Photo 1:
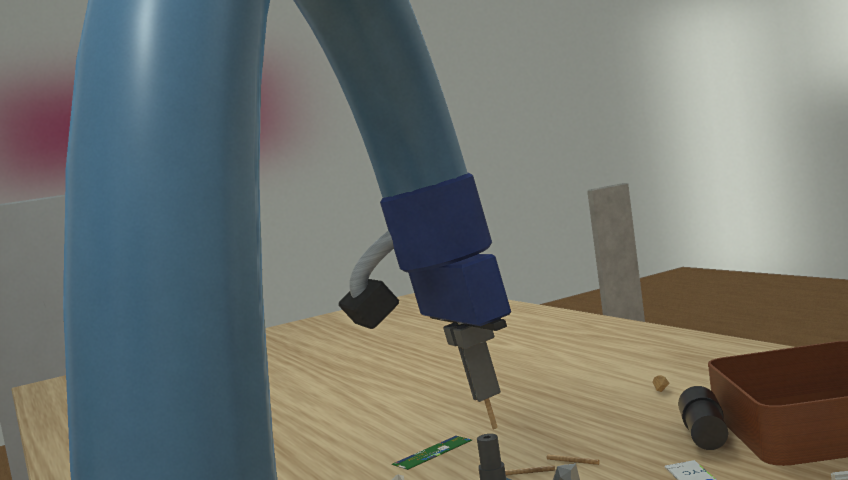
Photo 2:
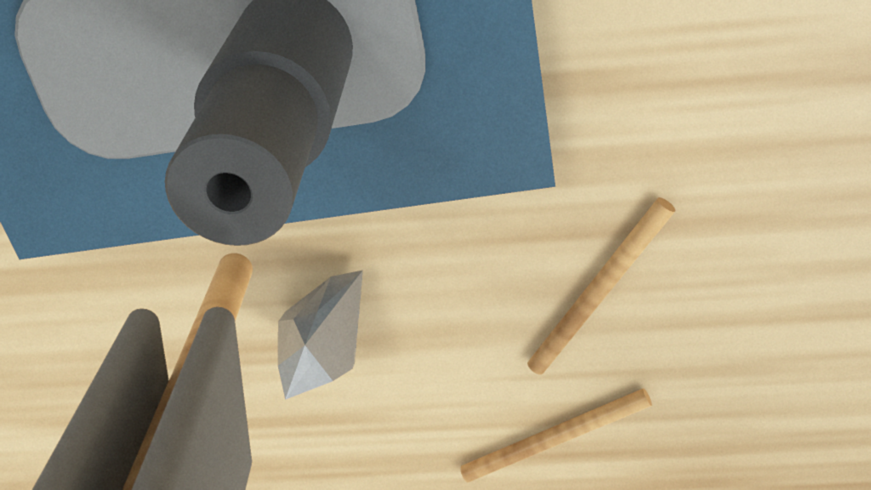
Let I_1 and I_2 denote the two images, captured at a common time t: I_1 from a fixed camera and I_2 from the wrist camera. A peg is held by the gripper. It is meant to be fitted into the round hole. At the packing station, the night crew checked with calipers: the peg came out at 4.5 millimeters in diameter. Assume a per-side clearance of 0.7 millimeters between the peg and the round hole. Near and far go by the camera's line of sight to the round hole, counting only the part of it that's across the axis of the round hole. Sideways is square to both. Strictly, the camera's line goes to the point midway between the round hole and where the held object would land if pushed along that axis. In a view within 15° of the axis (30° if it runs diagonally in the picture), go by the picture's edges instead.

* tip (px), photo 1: (495, 428)
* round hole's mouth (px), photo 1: (487, 437)
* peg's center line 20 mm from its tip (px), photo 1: (488, 404)
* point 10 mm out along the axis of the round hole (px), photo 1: (485, 425)
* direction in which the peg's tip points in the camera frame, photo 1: [0.28, 0.95, 0.11]
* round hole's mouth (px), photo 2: (228, 193)
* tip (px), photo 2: (235, 268)
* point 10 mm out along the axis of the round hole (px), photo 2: (210, 234)
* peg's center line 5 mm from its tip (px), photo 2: (228, 286)
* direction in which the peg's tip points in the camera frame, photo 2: [-0.01, -0.43, 0.90]
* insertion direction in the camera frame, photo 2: [0.04, -0.54, 0.84]
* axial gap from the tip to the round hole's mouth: 5.0 mm
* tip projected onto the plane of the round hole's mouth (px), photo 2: (243, 247)
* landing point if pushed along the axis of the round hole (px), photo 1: (495, 434)
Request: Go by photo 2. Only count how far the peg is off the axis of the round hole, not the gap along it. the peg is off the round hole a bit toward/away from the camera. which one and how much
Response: away, 7.2 mm
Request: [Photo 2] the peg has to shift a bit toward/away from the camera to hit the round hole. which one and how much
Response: toward, 7.2 mm
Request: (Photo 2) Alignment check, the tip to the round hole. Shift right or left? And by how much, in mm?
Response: left, 4.5 mm
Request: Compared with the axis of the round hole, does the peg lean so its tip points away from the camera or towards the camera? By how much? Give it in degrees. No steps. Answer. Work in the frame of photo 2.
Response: away, 8°
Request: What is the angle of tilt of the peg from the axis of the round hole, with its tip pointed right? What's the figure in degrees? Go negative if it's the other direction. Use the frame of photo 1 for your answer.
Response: 8
